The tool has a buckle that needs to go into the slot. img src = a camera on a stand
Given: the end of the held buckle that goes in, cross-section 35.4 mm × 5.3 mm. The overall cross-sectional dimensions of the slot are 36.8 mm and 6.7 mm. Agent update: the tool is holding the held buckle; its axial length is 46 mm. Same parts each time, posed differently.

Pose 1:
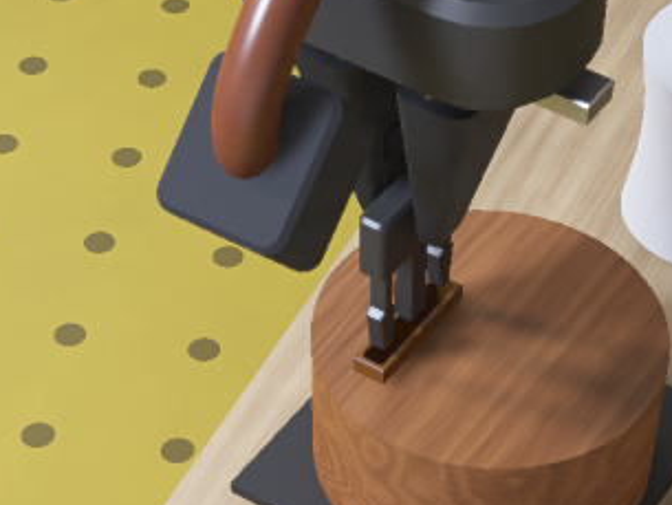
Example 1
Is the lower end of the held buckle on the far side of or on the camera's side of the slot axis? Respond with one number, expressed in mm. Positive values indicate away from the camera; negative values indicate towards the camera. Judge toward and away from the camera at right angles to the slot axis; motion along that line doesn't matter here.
0

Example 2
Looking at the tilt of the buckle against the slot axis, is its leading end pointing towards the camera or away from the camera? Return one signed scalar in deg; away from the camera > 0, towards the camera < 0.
0
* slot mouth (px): [409, 319]

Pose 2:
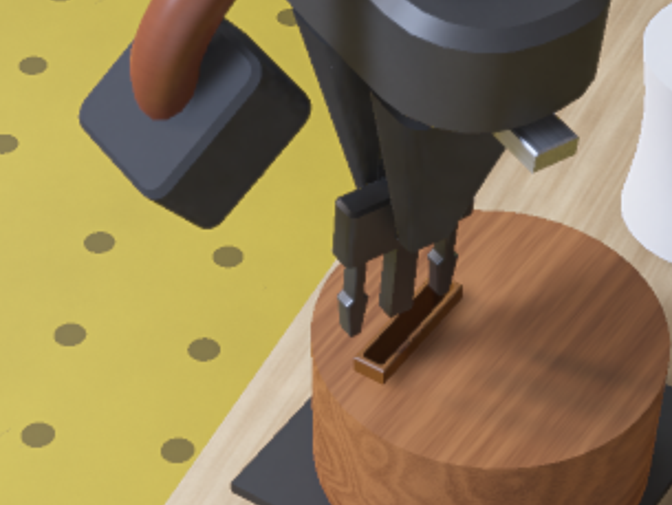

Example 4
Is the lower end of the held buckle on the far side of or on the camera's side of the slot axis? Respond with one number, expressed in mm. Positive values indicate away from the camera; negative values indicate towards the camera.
-7

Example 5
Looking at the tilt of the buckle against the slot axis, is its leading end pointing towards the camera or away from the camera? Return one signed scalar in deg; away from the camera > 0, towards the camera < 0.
2
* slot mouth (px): [409, 319]
